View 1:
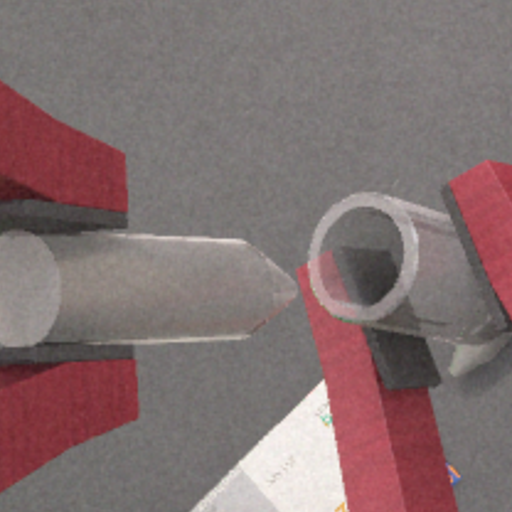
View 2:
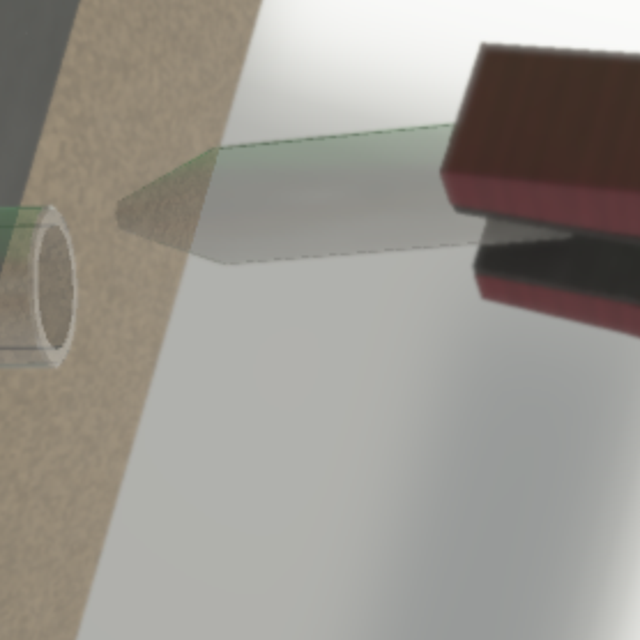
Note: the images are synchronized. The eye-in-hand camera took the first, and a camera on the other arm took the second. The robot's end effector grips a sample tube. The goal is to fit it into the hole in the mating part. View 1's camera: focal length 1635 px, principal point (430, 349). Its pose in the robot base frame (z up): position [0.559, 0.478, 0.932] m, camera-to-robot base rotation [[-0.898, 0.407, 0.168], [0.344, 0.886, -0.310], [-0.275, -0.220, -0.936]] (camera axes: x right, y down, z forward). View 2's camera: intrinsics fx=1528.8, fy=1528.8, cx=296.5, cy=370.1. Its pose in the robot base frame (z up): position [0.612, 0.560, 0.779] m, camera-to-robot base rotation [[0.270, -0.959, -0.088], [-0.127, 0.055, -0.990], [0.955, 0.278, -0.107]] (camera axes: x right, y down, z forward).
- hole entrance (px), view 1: (360, 257)
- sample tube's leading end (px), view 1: (287, 289)
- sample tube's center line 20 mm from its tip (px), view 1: (187, 289)
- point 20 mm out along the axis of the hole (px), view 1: (269, 234)
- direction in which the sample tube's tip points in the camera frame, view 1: [0.53, -0.03, 0.85]
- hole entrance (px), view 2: (56, 286)
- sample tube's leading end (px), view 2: (120, 215)
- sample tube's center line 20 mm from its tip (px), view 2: (300, 199)
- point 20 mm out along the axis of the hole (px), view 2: (235, 283)
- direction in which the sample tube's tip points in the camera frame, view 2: [-0.97, 0.06, 0.24]
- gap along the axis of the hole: 8 mm
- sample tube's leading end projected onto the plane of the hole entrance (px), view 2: (49, 217)
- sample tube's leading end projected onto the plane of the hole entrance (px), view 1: (323, 297)

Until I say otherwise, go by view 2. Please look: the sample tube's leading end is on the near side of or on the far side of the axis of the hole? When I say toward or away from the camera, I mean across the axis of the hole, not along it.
near side

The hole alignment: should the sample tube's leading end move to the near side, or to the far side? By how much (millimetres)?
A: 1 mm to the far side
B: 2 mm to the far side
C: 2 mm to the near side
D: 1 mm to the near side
B

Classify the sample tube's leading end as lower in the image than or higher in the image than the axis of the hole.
higher

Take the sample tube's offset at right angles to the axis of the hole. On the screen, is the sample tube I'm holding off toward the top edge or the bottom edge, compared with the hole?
top

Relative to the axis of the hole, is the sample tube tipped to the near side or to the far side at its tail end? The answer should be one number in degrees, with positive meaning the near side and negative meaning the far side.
6

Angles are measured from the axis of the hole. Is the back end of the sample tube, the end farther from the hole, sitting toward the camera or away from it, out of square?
Toward the camera

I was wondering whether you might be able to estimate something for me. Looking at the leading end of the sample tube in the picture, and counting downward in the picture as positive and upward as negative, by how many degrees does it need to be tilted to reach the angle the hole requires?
-4°

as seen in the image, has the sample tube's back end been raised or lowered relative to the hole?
it's been raised.
